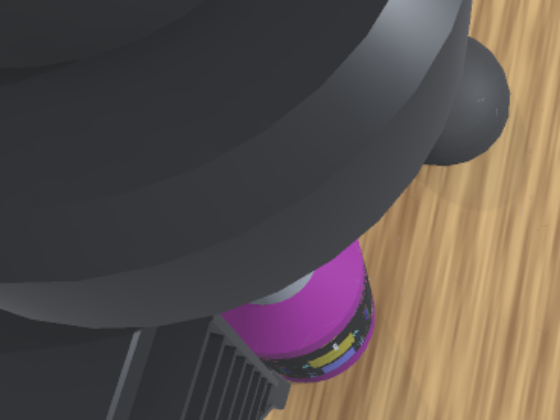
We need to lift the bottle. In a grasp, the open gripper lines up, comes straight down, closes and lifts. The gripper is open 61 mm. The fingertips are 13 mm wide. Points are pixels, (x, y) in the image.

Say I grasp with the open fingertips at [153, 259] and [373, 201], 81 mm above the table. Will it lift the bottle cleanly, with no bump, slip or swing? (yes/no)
yes
